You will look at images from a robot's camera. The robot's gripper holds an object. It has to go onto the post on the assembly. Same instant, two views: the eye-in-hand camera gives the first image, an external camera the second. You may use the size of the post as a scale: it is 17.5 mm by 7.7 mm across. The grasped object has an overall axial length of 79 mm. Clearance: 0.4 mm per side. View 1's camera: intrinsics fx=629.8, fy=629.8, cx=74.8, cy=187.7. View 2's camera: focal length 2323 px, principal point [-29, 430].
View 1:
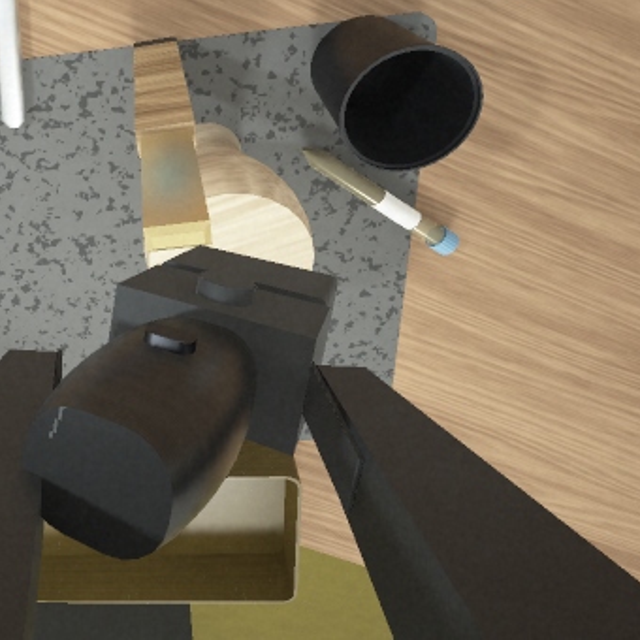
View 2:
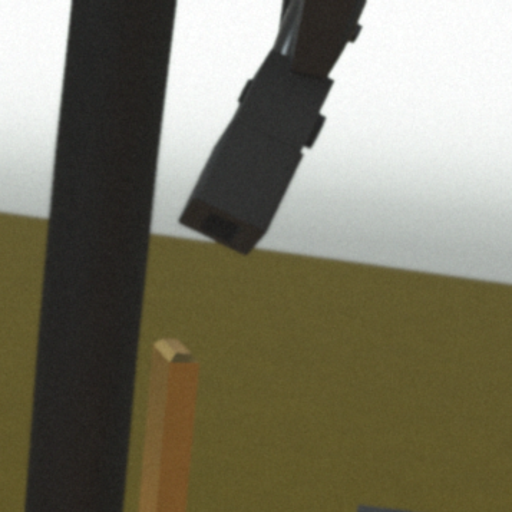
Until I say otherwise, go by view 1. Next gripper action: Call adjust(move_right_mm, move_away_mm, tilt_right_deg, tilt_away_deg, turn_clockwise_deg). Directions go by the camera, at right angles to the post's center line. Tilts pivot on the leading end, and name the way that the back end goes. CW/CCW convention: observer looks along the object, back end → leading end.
adjust(-14.6, 3.5, 17, 29, -13)
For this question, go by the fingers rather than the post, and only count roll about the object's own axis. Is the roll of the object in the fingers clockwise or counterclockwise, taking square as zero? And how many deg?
6.1° clockwise
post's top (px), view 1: [178, 240]
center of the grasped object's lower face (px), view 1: [255, 304]
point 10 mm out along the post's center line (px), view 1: [180, 262]
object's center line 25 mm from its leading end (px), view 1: [226, 336]
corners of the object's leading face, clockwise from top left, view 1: [195, 243], [339, 276], [320, 370], [181, 329]
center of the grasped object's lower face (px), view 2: [220, 227]
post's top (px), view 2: [176, 346]
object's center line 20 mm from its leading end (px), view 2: [255, 156]
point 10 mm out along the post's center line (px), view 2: [180, 308]
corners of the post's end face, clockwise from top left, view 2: [162, 339], [177, 339], [190, 353], [175, 353]
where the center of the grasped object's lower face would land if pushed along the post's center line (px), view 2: [208, 361]
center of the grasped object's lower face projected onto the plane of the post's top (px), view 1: [232, 219]
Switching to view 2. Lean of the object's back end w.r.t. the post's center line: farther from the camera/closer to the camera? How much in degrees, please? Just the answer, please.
26.9° farther
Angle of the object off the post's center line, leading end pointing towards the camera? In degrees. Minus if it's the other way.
26.9
